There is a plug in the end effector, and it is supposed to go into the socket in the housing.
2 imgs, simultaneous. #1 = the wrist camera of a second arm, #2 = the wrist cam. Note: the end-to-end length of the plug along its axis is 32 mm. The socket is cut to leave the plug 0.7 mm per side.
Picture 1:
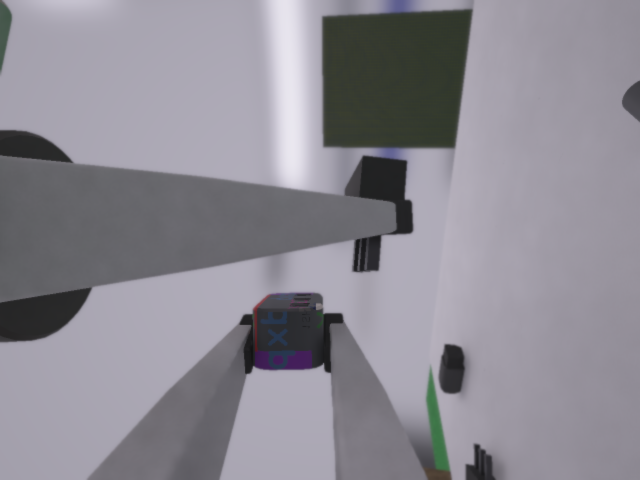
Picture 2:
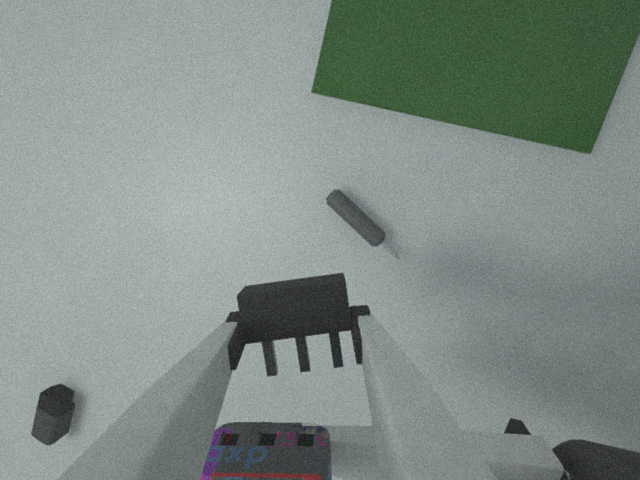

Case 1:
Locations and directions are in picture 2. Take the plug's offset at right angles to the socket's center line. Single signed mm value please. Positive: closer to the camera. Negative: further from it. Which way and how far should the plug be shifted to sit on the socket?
18.3

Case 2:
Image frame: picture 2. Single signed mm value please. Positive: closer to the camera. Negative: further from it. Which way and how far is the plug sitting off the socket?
-18.3

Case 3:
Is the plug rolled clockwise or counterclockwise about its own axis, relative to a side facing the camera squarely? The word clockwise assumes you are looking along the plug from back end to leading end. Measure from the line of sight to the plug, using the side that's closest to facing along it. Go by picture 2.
Clockwise

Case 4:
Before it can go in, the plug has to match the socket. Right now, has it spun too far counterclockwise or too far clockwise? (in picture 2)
counterclockwise

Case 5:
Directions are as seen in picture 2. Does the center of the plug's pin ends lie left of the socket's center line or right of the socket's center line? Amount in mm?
14.4 mm right

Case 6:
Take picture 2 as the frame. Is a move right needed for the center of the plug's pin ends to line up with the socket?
No

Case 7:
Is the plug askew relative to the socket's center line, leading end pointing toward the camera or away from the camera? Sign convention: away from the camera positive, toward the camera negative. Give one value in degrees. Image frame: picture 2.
-7

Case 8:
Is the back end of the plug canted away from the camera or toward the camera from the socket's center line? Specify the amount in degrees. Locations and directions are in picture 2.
7 deg away

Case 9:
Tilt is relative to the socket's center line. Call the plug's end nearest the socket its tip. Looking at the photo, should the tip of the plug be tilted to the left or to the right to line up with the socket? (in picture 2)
To the left.

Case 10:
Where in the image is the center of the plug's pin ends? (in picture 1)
(363, 271)

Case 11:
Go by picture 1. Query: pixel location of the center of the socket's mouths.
(301, 299)

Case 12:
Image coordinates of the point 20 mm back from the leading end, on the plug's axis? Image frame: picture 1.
(368, 211)

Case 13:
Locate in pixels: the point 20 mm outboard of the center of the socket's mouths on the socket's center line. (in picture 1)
(301, 242)

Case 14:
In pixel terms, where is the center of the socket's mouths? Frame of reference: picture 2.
(267, 437)

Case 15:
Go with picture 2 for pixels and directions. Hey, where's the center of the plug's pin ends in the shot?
(305, 369)

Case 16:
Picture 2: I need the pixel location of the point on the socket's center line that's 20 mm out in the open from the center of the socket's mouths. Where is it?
(262, 381)

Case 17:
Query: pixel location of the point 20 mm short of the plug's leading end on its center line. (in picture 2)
(297, 316)

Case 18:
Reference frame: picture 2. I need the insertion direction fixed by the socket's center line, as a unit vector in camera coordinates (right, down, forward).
[0.05, 0.97, 0.23]

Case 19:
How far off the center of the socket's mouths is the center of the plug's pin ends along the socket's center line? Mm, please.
10.3 mm

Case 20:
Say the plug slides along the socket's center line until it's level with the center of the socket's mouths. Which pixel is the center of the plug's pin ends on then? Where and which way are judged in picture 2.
(307, 394)

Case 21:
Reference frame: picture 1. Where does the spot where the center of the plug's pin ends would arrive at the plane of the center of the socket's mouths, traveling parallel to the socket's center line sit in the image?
(364, 302)

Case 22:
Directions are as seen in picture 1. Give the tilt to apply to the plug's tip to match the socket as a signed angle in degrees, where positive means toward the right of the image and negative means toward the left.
+6°

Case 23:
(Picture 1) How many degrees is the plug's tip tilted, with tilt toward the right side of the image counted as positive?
-6°
